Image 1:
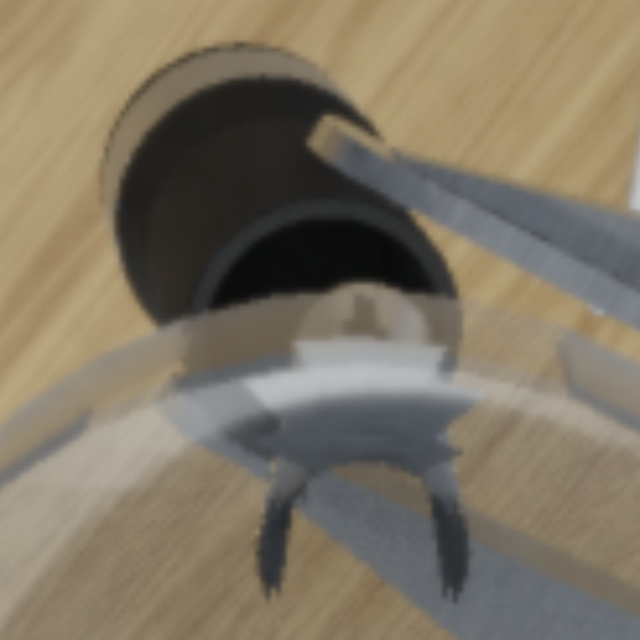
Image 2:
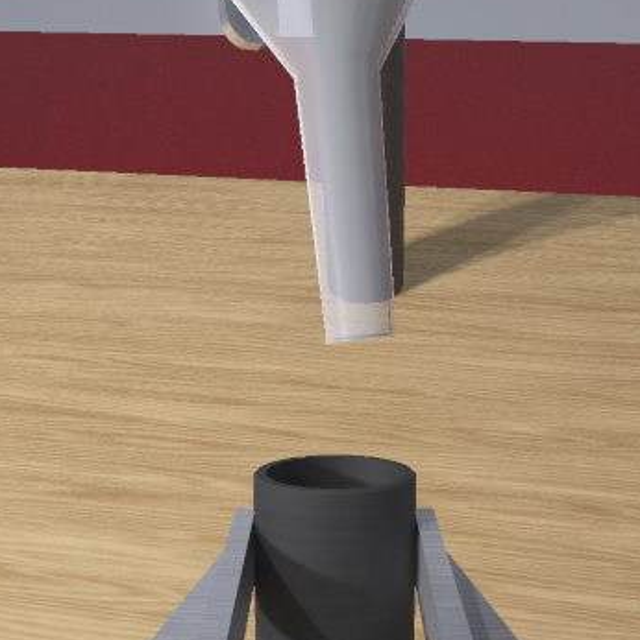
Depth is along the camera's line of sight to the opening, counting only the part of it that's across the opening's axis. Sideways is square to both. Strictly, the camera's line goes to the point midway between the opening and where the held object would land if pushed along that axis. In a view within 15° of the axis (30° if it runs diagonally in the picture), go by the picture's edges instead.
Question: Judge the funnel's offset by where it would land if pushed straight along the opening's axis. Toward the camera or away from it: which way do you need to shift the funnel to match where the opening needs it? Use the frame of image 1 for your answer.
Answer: Away

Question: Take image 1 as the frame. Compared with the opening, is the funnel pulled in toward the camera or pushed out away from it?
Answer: Pulled in

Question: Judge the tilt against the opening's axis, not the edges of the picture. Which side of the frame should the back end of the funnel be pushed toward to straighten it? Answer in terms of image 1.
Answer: Right

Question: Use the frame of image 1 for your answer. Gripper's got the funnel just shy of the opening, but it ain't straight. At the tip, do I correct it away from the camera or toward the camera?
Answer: Toward
